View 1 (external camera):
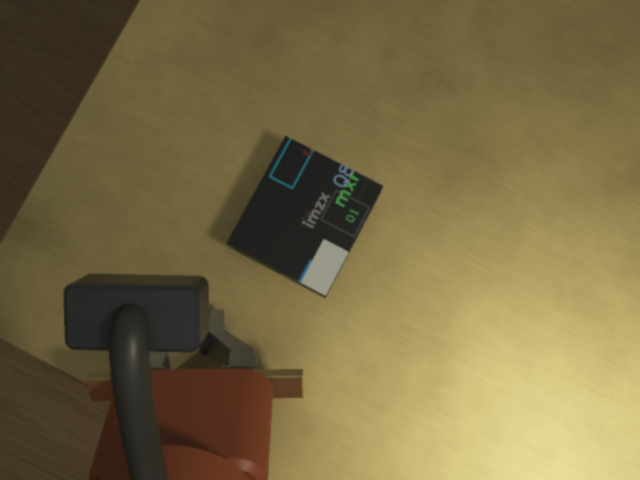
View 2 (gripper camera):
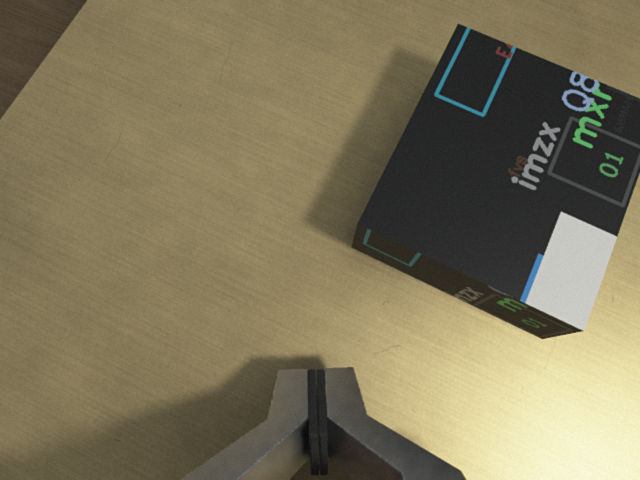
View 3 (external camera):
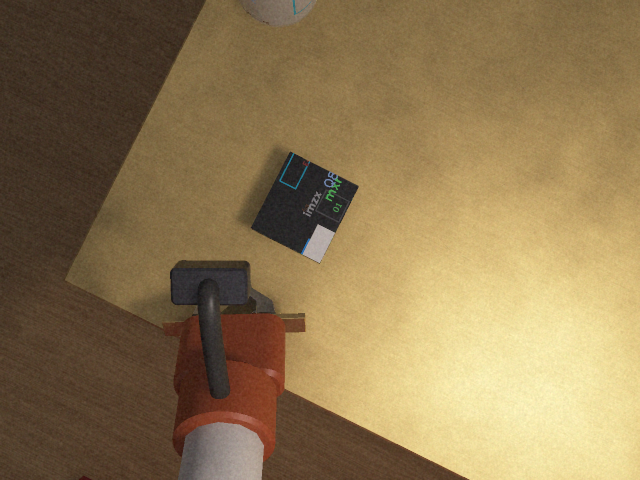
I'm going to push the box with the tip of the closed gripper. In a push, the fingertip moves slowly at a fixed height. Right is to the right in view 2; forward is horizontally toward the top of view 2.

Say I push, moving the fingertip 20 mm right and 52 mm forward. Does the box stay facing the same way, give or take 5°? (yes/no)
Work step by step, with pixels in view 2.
The push goes from (316, 388) to (380, 214).
In view 2, it goes mostly up.
The center of mass is at (500, 180). Projected to the push's height, it's at (496, 184).
The push's line passes left of the center of mass.
Pushing up, left of the center of mass, turns it clockwise.
Answer: no

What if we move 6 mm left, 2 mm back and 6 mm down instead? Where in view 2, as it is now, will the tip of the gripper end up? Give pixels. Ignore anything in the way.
(297, 396)

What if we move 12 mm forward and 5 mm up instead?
(316, 343)

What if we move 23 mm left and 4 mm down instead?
(237, 388)

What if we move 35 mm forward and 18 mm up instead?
(318, 253)

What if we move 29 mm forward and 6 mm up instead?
(316, 282)
